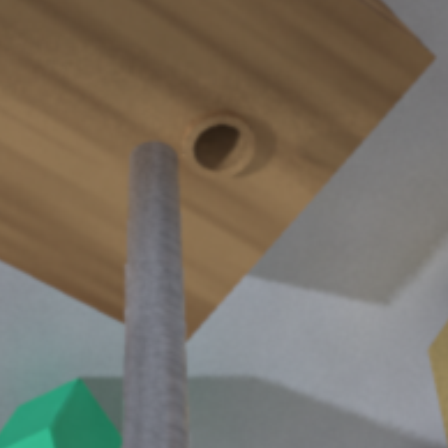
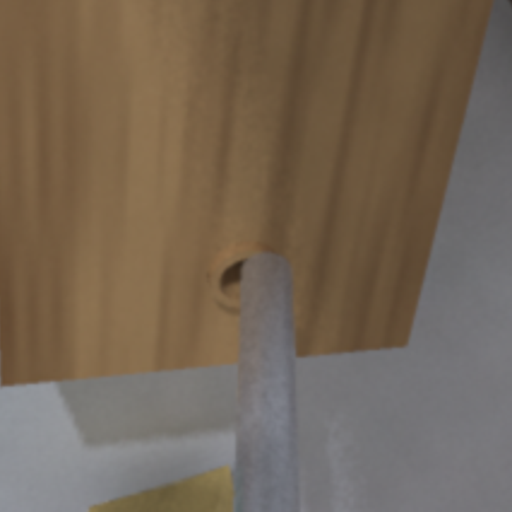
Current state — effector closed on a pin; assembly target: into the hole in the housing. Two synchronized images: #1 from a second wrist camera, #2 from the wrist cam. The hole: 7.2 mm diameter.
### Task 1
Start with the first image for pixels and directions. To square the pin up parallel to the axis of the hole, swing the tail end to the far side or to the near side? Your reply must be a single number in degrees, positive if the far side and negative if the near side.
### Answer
-9

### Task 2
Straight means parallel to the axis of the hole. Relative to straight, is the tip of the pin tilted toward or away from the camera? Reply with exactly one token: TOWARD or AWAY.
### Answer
TOWARD

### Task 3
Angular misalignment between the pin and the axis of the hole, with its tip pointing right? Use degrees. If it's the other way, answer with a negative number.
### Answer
9

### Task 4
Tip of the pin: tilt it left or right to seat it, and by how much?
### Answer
Left by 9°

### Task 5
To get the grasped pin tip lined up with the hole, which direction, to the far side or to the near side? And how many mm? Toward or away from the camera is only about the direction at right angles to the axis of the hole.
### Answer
far side, 8.7 mm

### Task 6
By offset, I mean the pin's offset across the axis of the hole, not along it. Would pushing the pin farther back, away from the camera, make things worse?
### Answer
No
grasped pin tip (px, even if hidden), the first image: (153, 155)
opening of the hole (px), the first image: (219, 147)
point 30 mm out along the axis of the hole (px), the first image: (275, 301)
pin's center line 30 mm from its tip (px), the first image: (155, 386)
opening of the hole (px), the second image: (246, 279)
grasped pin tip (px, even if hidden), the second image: (266, 267)
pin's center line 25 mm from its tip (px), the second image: (266, 459)
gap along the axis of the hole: 10.9 mm
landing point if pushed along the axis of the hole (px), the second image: (247, 207)
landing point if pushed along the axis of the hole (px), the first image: (143, 110)

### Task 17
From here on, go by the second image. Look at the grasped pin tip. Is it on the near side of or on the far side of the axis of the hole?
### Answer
near side

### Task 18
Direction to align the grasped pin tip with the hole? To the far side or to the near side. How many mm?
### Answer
far side, 11.6 mm
